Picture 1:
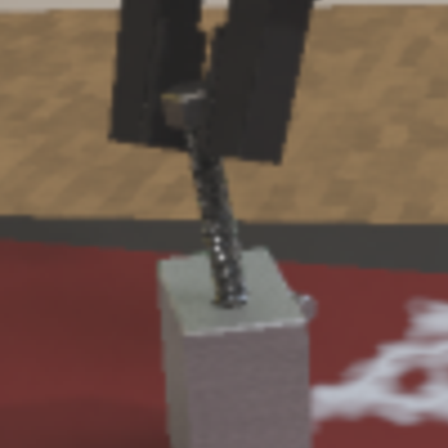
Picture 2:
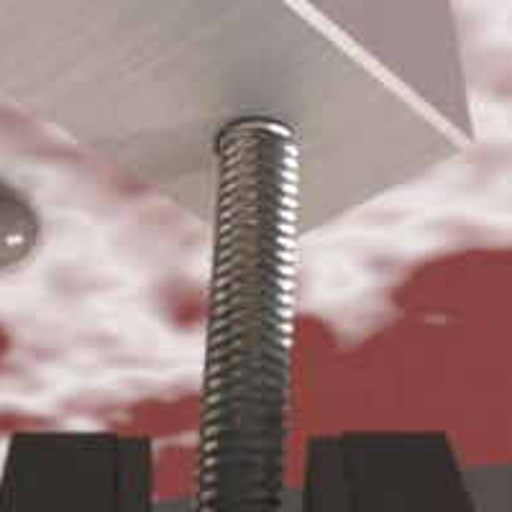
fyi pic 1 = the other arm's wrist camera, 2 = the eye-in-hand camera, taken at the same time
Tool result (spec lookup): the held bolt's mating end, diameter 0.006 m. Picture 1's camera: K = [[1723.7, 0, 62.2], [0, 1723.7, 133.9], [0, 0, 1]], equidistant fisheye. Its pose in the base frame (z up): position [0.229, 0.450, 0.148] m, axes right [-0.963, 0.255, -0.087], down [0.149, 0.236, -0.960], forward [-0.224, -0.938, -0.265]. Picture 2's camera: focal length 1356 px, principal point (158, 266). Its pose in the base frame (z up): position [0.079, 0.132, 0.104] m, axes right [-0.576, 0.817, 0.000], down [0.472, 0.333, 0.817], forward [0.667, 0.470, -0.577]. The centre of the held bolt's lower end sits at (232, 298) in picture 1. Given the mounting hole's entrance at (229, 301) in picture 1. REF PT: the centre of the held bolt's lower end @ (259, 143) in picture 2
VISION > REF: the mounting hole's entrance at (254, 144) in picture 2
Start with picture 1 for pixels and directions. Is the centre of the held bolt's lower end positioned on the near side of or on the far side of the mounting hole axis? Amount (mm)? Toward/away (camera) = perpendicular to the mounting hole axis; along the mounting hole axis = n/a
0.3 mm to the far side

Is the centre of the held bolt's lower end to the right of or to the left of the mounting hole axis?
Right

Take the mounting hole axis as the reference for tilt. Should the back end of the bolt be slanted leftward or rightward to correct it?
It should be slanted rightward.
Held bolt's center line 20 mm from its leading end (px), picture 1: (212, 192)
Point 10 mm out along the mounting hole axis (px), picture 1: (225, 248)
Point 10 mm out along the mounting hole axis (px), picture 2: (260, 252)
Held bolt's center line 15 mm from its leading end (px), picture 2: (249, 321)
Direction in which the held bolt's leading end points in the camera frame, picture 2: [0.09, -0.86, 0.50]
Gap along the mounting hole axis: 0.5 mm
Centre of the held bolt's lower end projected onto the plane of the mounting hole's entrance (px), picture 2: (259, 138)
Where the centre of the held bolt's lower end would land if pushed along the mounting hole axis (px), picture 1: (232, 300)
